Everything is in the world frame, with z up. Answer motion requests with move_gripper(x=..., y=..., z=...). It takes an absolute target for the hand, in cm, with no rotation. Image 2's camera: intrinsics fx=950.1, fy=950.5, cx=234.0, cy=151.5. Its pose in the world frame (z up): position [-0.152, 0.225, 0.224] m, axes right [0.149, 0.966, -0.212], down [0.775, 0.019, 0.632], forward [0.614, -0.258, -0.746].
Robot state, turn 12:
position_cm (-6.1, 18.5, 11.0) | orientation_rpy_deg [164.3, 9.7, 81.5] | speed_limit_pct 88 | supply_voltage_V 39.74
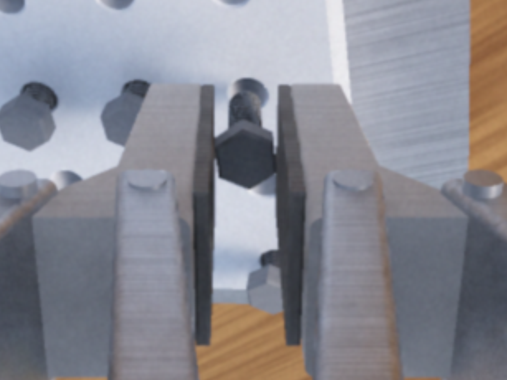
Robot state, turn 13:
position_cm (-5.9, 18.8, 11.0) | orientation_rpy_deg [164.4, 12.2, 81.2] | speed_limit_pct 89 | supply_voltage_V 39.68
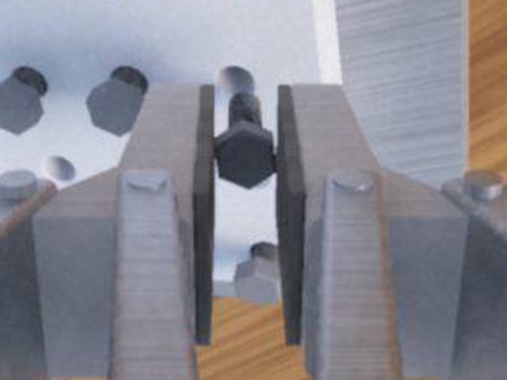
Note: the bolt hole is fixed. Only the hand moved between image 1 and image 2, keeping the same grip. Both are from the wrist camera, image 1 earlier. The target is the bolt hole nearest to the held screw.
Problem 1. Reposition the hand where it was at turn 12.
move_gripper(x=-6.1, y=18.5, z=11.0)
